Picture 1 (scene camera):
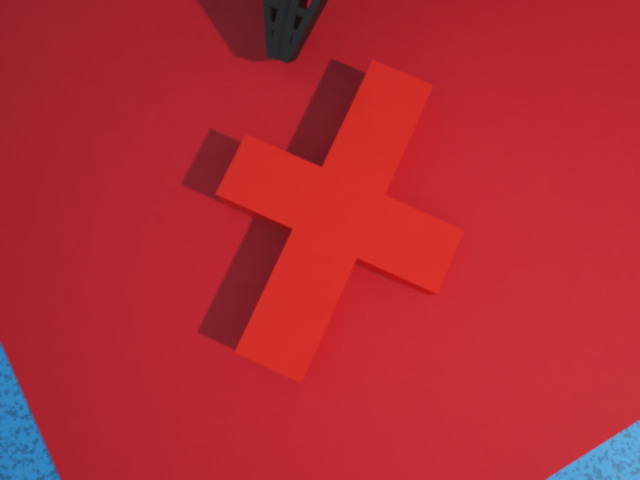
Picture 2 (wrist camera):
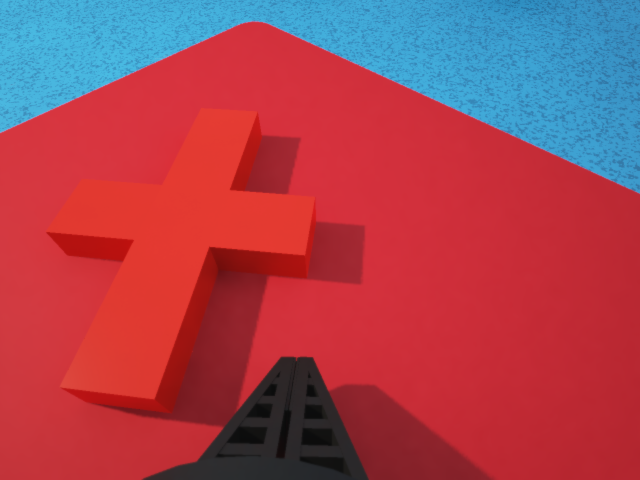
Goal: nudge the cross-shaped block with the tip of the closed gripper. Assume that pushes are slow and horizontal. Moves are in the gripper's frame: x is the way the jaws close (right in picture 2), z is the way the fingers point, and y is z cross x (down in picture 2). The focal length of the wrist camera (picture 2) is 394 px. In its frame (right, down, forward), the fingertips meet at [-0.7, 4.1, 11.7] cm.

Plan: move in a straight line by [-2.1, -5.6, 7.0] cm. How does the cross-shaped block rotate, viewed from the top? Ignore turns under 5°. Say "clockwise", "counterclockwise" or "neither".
counterclockwise

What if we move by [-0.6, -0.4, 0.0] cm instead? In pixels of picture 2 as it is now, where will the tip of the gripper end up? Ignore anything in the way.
[276, 366]

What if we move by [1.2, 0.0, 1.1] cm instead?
[337, 360]

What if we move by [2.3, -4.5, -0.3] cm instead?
[384, 233]

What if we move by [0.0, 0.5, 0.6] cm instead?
[299, 381]
